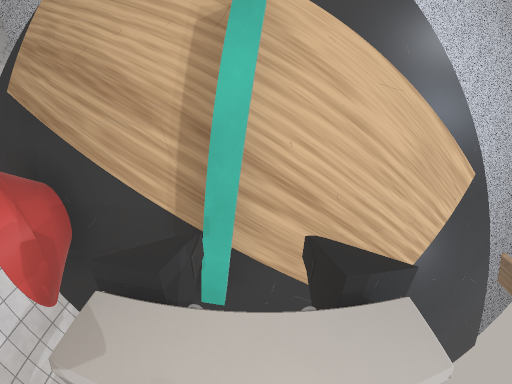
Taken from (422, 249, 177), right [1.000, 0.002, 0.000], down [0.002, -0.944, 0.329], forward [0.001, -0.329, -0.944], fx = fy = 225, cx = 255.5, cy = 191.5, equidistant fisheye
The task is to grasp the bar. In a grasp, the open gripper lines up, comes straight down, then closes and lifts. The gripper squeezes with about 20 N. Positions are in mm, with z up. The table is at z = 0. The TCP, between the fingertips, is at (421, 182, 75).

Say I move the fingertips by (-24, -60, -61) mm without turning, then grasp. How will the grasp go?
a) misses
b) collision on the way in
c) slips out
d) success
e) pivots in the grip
d

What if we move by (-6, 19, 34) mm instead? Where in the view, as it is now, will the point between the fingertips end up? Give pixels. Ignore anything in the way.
(235, 252)

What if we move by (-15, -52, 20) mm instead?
(229, 331)
